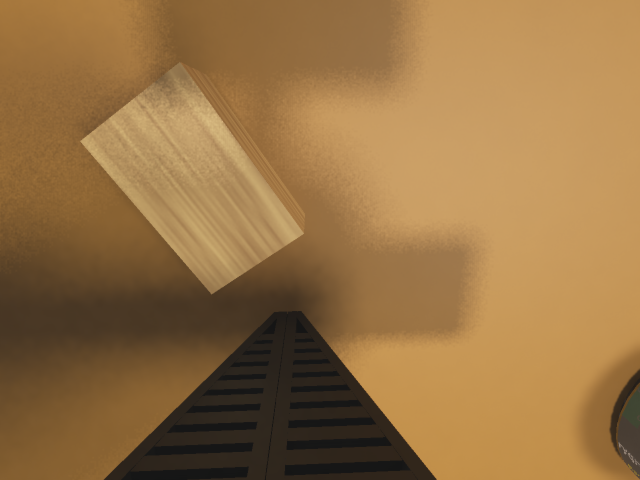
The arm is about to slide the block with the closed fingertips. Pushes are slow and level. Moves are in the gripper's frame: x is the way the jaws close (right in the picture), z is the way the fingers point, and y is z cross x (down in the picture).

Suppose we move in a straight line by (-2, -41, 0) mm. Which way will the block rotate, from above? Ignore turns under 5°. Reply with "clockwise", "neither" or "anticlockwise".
anticlockwise

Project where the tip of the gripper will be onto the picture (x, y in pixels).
(276, 223)

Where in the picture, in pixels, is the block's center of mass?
(208, 182)

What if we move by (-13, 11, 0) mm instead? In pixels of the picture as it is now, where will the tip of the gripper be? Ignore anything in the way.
(255, 355)
